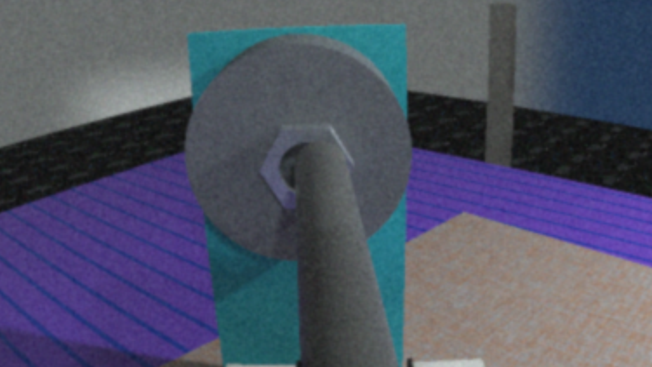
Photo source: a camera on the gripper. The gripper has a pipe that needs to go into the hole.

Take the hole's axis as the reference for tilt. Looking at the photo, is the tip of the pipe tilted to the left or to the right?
To the left.

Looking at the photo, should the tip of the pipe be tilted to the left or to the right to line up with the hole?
To the right.

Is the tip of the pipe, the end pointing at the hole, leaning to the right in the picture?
No

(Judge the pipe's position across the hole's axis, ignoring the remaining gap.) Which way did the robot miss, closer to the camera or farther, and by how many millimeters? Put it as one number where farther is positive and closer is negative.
-3.4 mm

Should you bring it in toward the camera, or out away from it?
Out away from it

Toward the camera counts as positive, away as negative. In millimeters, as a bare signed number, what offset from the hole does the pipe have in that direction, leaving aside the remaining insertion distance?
3.4

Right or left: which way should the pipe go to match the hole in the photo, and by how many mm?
Left, 4.6 mm

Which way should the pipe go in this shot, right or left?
It should go left.
